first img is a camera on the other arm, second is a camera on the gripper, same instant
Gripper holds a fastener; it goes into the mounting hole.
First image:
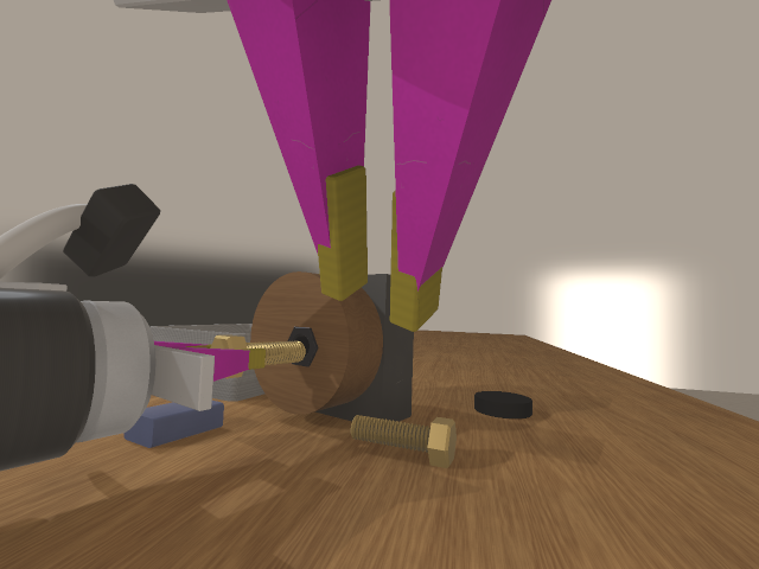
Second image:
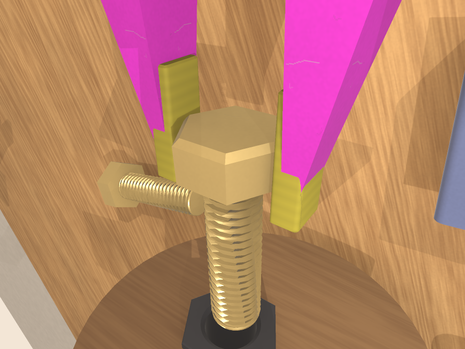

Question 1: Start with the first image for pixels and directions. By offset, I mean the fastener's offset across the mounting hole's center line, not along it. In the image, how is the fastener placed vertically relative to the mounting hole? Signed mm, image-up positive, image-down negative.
-3.6 mm
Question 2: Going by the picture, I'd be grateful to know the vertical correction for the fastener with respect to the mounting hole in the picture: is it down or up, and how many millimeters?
Up, 3.6 mm
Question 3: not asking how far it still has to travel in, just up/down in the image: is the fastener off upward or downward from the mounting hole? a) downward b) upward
a
